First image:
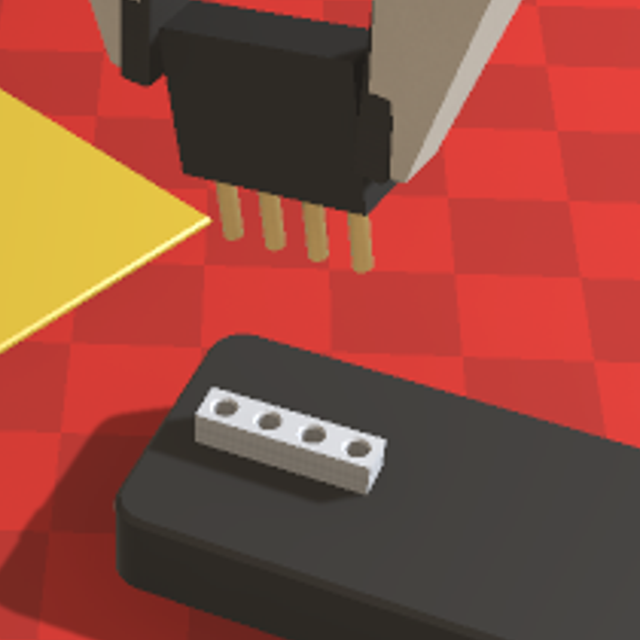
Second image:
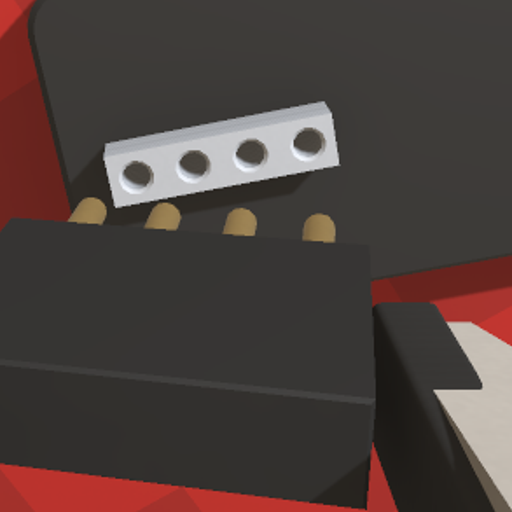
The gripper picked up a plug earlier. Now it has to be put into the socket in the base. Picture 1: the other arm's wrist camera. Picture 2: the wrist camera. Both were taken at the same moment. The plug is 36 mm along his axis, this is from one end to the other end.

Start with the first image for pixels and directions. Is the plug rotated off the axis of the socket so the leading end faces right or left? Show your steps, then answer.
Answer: Leading end at x=296, y=250
30 mm back along its center line: x=274, y=70
If it were straight, that would be at x=312, y=75
The difference has a component of 39.2 px left
At about 7.02 px/mm, that's 39.2 / 7.02 = 5.6 mm
Its tail end leans asin(5.6 / 30) = 11° that way, so its leading end points right
So: right

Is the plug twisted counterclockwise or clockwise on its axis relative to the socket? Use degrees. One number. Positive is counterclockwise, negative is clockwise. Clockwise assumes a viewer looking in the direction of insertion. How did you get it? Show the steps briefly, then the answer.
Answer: Across its leading end, its midline runs from x=226, y=232 to x=370, y=268
Matched to the socket, that would run from x=218, y=242 to x=378, y=258
So it's rolled about 11° clockwise
So: -11

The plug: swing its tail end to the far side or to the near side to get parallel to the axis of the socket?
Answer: near side

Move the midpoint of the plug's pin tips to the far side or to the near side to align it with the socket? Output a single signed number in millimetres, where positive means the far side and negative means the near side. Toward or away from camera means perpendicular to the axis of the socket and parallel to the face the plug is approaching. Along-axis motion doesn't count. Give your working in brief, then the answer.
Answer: The first image: leading end at x=296, y=250, socket at x=289, y=427
The second image: leading end at x=203, y=219, socket at x=221, y=161
Let g be the gap along the axis, d the offset away from the first image's camera, and s the offset to the right in the first image
s ≈ -1.6 mm
In the first image it looks 27.1 mm out along the axis: 0.74 g + 0.68 d = 27.1
In the second image it looks 5.6 mm out along the axis: 0.32 g - 0.91 d - 0.27 s = 5.6
Solving: g = 31.6 mm, d = 5.4 mm
So: -5.4
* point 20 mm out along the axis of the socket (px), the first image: x=299, y=333
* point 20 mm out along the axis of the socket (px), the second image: x=233, y=215
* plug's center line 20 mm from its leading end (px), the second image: x=170, y=315
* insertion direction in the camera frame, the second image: [0.00, -0.29, 0.96]
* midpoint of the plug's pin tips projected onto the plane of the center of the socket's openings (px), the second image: x=192, y=132
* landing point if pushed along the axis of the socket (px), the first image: x=283, y=403

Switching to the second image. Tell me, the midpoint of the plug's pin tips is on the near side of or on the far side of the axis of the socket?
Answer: near side

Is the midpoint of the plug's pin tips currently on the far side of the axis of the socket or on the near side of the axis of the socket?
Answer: near side

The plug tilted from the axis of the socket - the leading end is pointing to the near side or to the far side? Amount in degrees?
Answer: near side, 1°

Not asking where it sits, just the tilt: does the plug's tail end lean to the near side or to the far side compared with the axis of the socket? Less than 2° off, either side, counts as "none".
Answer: none
